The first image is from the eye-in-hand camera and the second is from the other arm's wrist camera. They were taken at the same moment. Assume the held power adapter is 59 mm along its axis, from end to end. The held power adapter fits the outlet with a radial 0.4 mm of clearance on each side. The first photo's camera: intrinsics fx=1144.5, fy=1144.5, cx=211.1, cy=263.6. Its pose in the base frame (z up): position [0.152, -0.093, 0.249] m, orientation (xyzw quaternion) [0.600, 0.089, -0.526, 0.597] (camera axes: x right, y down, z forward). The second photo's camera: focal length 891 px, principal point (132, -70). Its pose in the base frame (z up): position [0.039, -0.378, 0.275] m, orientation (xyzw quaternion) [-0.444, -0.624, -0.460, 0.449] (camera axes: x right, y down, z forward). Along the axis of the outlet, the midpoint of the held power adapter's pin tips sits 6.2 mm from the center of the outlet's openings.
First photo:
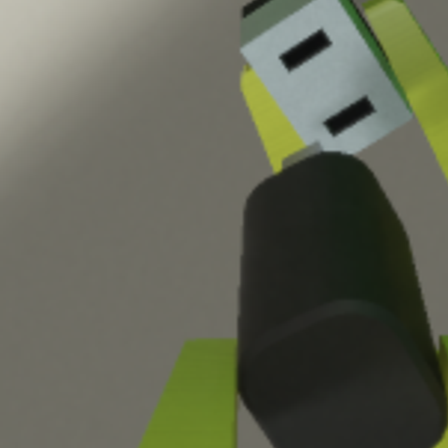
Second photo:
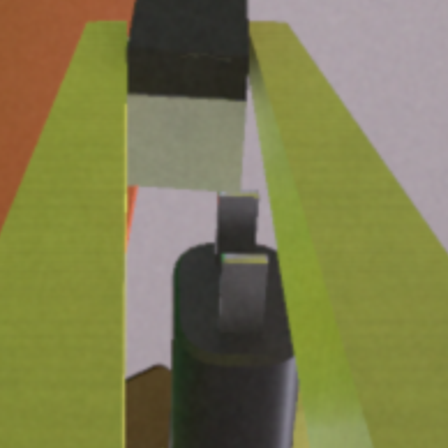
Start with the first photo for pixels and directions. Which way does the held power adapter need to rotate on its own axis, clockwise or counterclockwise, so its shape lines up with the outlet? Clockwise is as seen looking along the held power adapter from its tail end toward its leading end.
Counterclockwise

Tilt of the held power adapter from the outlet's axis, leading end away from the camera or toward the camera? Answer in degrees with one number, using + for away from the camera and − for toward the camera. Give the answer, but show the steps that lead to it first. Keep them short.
If it were straight, the held power adapter would be seen about 24° from end-on
It's seen about 24° from end-on
Its tail end leans 24 - 24 = 0°
So: 0

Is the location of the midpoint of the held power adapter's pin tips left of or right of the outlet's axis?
Left

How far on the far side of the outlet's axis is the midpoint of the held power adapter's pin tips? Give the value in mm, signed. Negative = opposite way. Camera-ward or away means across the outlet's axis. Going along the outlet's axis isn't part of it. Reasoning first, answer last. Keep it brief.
The first photo: leading end at (321, 186), outlet at (327, 83)
The second photo: leading end at (241, 222), outlet at (187, 133)
Let g be the gap along the axis, d the offset away from the first photo's camera, and s the offset to the right in the first photo
s ≈ -3.0 mm
In the first photo it looks 15.2 mm out along the axis: 0.32 g + 0.95 d + 0.02 s = 15.2
In the second photo it looks 12.3 mm out along the axis: 0.76 g + 0.59 d + 0.26 s = 12.3
Solving: g = 6.4 mm, d = 13.9 mm
So: 13.9

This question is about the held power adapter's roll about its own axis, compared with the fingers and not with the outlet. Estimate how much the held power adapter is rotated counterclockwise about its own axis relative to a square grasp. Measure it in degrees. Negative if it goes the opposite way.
29

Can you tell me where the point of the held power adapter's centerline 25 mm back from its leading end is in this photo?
(329, 260)

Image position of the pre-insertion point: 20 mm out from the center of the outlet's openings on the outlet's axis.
(335, 130)

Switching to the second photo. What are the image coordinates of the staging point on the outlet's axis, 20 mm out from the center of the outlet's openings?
(184, 228)

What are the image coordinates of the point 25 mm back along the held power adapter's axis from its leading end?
(234, 337)

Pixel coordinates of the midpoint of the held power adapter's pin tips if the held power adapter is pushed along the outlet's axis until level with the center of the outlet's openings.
(243, 190)

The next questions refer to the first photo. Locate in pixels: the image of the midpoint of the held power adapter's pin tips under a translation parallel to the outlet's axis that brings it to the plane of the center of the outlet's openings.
(319, 170)

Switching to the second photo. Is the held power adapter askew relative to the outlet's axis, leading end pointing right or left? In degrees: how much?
0°
